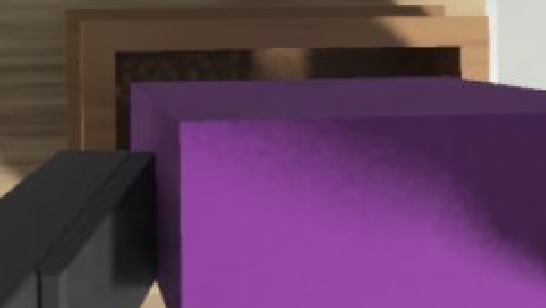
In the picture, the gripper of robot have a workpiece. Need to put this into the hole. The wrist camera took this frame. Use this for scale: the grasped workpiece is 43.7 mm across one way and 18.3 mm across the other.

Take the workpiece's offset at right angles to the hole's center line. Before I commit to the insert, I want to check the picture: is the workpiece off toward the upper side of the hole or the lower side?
It's off toward the lower side in the picture.
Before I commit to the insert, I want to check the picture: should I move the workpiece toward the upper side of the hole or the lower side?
Move it toward the upper side in the picture.
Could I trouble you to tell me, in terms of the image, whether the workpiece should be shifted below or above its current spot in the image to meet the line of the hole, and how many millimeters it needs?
Above, 2 mm
